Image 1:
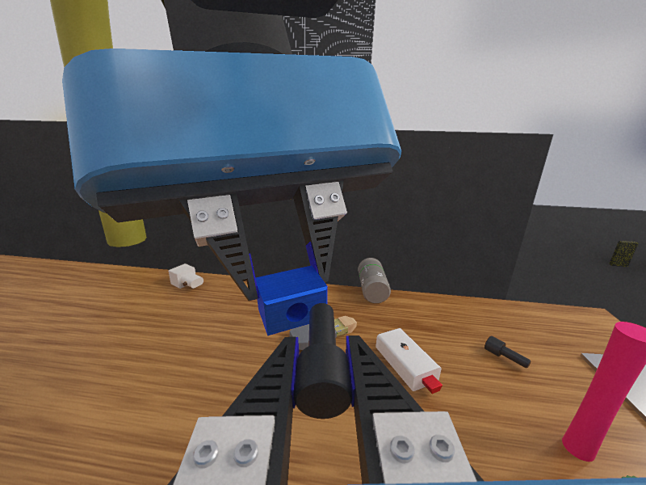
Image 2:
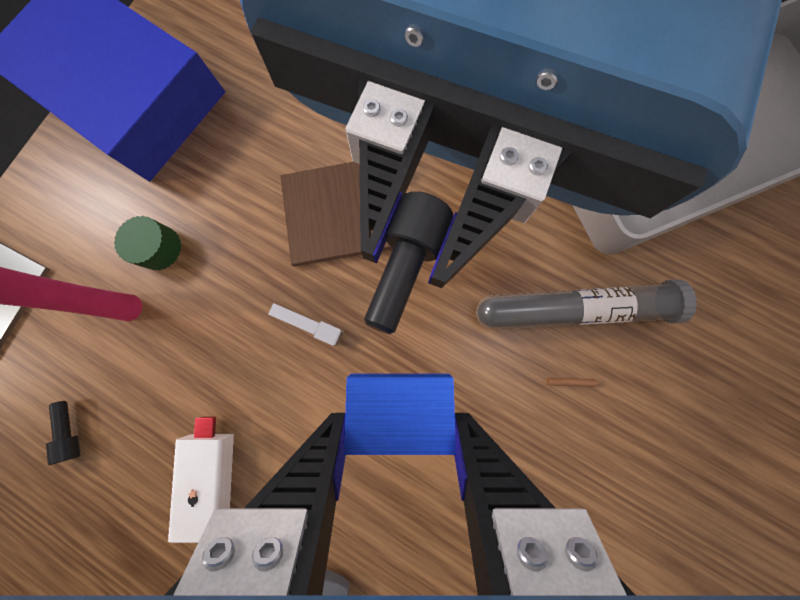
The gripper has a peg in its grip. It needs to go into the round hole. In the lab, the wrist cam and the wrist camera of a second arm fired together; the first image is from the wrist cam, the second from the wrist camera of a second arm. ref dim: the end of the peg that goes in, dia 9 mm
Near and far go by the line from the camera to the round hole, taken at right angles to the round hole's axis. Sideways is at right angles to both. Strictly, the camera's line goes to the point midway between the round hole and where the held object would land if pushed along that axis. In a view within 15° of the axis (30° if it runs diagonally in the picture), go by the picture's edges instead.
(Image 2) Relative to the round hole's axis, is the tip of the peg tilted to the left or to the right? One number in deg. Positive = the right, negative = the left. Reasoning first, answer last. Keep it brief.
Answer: Tip at [377, 329]
30 mm back along its center line: [418, 229]
If it were straight, that would be at [379, 223]
The difference has a component of 39.5 px to the right
At about 3.57 px/mm, that's 39.5 / 3.57 = 11.1 mm
Its back end leans asin(11.1 / 30) = 22° that way, so its tip points to the left
=> -22
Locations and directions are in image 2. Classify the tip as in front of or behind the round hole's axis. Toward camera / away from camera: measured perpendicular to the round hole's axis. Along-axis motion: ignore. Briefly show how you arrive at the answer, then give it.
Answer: Image 2: tip at [377, 329], round hole at [401, 374]
Image 1: tip at [321, 311], round hole at [297, 312]
Let g be the gap along the axis, d the offset away from image 2's camera, and s the offset to the right in image 2
s ≈ -6.5 mm
In image 2 it looks 11.5 mm out along the axis: 1.0 g - 0.02 d = 11.5
In image 1 it looks 4.0 mm out along the axis: 0.67 g + 0.71 d - 0.22 s = 4.0
Solving: g = 11.4 mm, d = -7.1 mm
=> in front
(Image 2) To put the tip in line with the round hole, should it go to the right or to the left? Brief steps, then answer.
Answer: Tip at [377, 329], round hole at [401, 374]
Gap along the axis ≈ 11.4 mm
Pushed straight in, it lands at [377, 373]
Its miss has a component of 24.3 px to the left
Scale that way ≈ 3.75 px/mm
Offset = 24.3 / 3.75 = 6.5 mm
=> right
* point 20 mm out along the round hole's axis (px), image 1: [314, 346]
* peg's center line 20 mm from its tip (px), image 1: [322, 351]
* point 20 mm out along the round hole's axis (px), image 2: [401, 303]
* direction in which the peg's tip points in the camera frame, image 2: [-0.37, 0.91, -0.18]
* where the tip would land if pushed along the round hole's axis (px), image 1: [311, 294]
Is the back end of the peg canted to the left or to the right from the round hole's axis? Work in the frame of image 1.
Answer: left
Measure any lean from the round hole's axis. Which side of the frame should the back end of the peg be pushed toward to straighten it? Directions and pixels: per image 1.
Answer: Right
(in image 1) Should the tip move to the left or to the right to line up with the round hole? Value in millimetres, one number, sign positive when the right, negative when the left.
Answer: -8.5
